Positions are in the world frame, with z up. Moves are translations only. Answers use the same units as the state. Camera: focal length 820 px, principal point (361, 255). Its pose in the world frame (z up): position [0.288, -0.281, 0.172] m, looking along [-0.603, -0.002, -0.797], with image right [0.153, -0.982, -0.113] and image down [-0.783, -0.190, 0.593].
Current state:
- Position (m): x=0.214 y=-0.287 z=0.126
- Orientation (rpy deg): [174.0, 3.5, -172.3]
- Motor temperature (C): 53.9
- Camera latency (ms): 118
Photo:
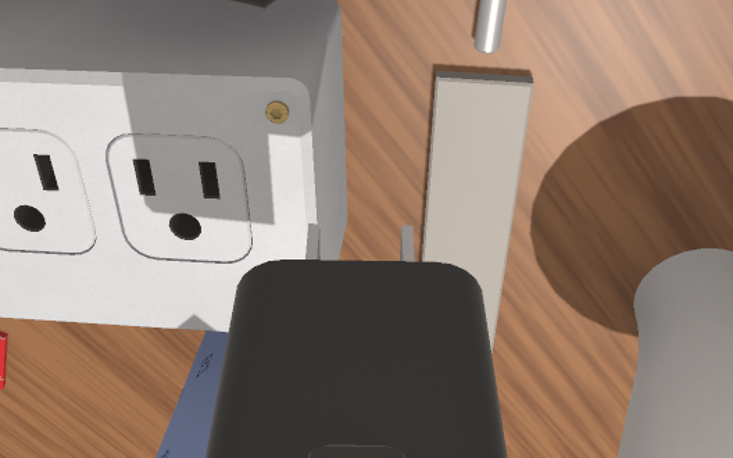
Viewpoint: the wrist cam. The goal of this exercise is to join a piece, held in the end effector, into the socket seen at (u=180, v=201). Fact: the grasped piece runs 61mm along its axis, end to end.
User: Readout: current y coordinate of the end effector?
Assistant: -0.287
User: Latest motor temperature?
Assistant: 53.9 C
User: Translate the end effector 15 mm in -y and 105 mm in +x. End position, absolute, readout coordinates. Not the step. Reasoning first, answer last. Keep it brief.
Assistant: Now at x=0.214 y=-0.287 z=0.126
Move by x=0.105 y=-0.015 z=0.000
x: 0.214 + 0.105 = 0.319
y: -0.287 - 0.015 = -0.302
z: 0.126 + 0.000 = 0.126
Final answer: x=0.319 y=-0.302 z=0.126
